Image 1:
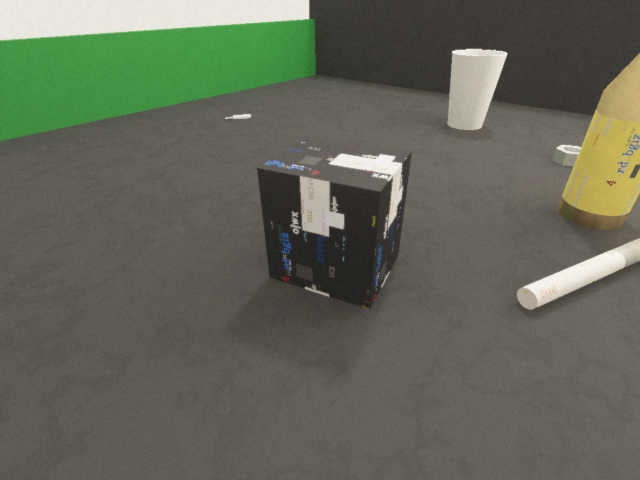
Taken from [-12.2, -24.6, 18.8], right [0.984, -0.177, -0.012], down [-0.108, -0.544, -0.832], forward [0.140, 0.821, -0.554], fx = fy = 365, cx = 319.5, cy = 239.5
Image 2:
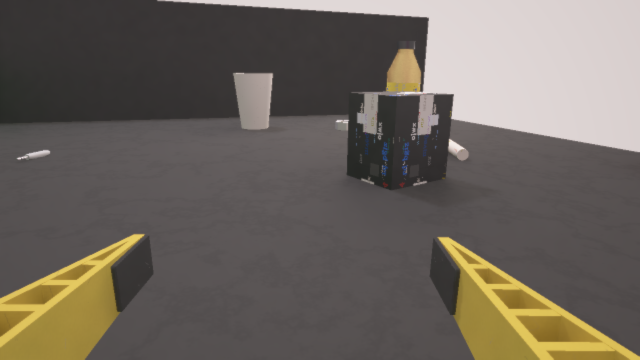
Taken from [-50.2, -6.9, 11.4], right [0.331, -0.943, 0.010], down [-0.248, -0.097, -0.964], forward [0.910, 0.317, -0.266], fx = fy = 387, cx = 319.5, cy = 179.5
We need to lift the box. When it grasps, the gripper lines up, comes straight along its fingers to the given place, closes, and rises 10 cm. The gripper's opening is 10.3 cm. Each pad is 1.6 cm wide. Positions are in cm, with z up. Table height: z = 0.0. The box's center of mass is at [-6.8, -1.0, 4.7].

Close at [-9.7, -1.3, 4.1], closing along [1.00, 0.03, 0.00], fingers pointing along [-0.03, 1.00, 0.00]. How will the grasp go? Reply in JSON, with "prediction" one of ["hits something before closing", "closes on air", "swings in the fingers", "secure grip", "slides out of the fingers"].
{"prediction": "hits something before closing"}
